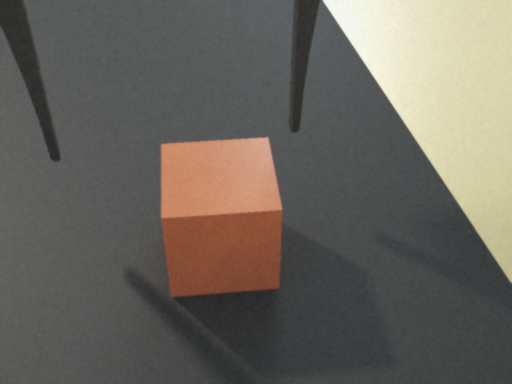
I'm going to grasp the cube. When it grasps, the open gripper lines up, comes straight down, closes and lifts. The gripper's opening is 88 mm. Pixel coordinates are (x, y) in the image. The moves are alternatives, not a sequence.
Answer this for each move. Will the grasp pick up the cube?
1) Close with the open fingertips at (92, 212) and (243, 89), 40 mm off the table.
No
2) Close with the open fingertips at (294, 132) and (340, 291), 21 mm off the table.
No
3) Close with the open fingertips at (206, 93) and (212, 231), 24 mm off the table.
No
